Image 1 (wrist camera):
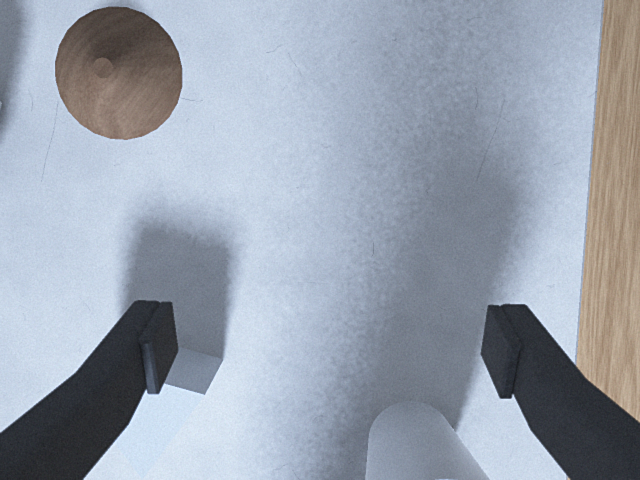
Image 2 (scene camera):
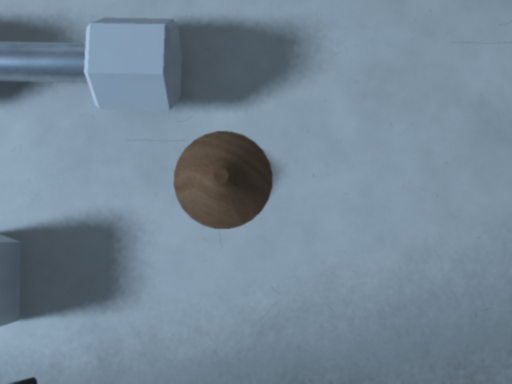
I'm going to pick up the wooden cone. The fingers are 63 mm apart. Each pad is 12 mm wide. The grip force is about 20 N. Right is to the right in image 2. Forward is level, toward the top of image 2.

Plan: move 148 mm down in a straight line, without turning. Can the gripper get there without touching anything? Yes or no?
Yes
